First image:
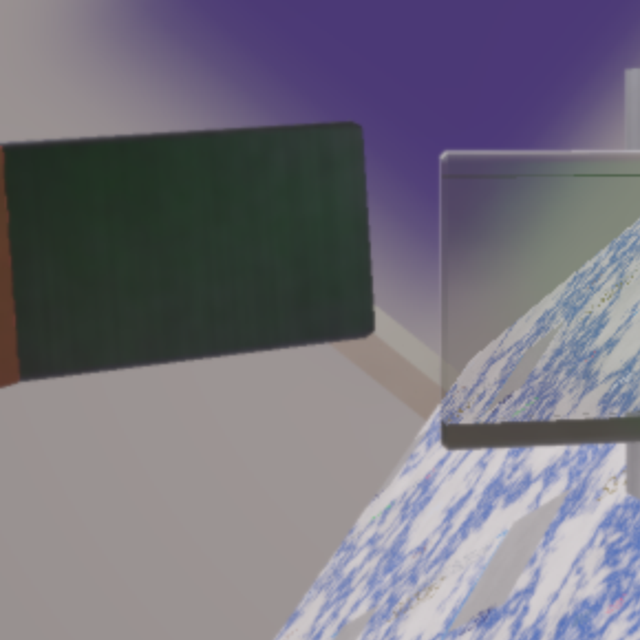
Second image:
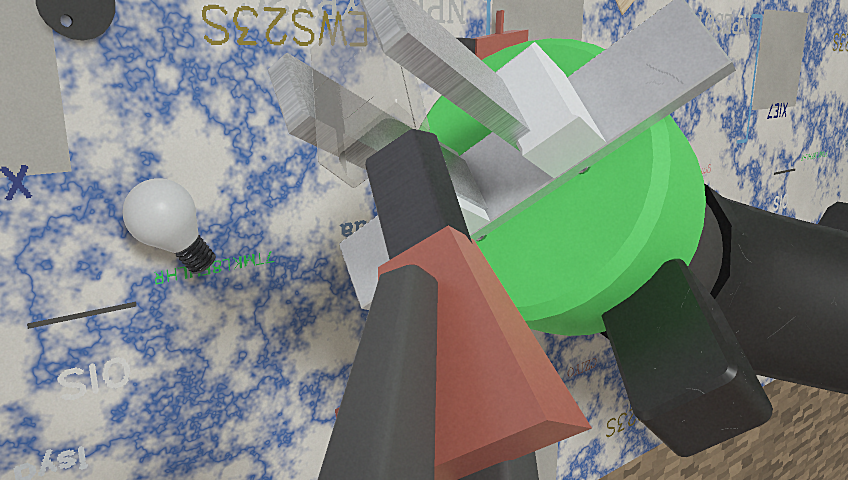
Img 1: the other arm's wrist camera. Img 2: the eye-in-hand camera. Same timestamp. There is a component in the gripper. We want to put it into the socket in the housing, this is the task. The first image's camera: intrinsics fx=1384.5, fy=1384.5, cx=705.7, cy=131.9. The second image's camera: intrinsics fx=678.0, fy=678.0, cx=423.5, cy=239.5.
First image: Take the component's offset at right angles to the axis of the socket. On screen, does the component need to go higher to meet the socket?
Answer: No
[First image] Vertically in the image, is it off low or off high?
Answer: High
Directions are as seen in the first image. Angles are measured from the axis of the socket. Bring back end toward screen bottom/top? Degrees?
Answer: Toward screen top, 5°
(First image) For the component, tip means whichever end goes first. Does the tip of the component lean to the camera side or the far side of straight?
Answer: It leans to the far side, by 13°.
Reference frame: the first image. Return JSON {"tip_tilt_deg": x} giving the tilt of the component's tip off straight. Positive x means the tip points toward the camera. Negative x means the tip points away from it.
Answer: {"tip_tilt_deg": -13}
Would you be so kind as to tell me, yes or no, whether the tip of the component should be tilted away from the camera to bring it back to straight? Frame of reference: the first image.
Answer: No
